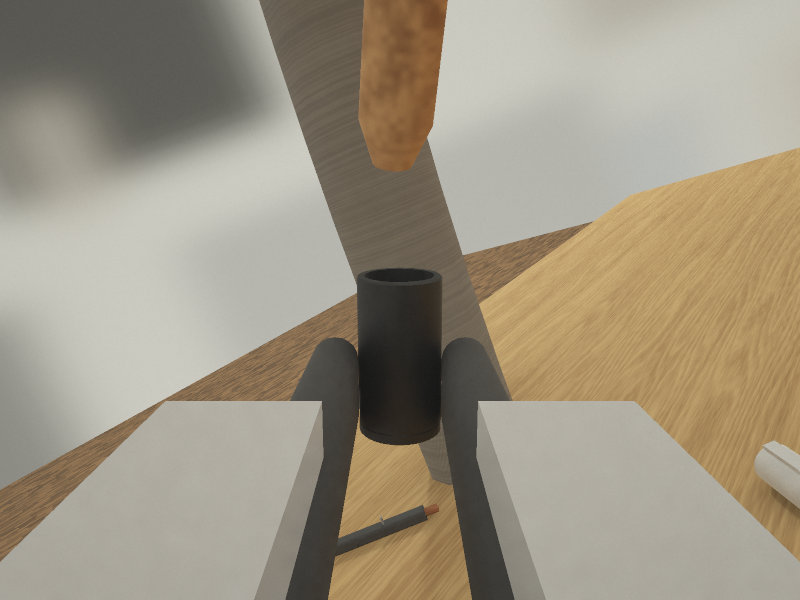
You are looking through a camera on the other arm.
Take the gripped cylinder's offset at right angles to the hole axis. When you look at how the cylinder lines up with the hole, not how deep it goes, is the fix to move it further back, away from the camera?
Yes

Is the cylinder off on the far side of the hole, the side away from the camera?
No

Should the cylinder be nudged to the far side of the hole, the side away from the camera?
Yes

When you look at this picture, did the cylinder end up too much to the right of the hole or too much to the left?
left

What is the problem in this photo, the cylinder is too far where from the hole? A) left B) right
A

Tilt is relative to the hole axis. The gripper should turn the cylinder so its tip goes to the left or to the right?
So the tip goes to the right.

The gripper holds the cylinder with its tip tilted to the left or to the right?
The tip is tilted to the left.

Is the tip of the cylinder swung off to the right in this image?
No.

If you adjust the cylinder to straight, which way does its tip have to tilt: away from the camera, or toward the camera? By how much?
Toward the camera, 21 degrees
